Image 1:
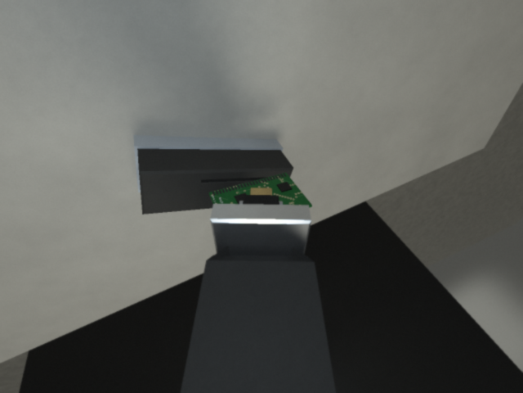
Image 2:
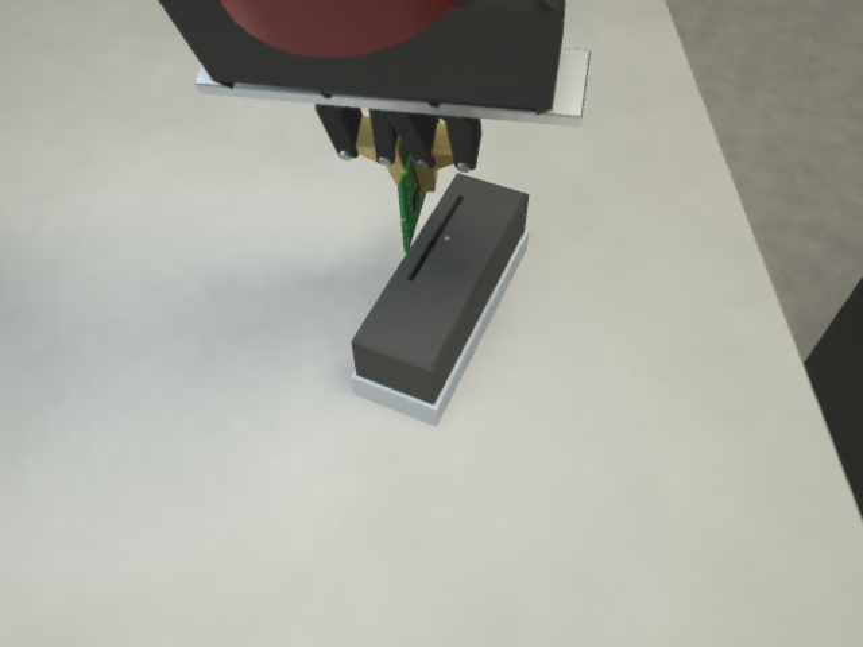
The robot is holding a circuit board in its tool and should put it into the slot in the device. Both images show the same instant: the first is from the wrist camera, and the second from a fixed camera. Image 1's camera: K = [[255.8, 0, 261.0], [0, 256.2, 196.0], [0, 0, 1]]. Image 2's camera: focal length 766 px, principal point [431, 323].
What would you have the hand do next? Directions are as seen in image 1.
Tilt the circuit board's tail end 3° to the left, pivoting on its leading end. Twist it 13° clockwise, as seen from its tail end. Shift the circuit board 4.4 mm to the left and 6.6 mm further from the camera. Then push it straight in.

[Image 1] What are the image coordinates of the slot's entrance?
[240, 180]

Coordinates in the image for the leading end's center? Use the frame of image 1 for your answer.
[249, 182]

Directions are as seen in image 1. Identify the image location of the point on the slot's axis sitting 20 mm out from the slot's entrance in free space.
[249, 199]

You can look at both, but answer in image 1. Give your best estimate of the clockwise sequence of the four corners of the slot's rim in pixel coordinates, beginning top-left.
[201, 180], [275, 177], [274, 179], [201, 183]

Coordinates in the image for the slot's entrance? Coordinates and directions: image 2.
[437, 235]

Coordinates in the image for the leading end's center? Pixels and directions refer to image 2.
[420, 208]

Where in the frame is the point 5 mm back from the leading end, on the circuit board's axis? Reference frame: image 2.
[419, 199]

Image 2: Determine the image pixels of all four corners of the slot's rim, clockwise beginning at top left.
[459, 194], [464, 196], [413, 280], [408, 278]

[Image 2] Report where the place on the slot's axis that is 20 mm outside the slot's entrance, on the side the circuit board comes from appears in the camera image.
[437, 201]

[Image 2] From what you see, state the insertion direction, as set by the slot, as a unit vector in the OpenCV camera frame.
[0.01, 0.60, 0.80]

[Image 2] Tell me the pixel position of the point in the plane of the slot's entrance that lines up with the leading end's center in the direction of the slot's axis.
[420, 229]

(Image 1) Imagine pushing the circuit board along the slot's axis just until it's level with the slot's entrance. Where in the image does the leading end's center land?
[243, 170]
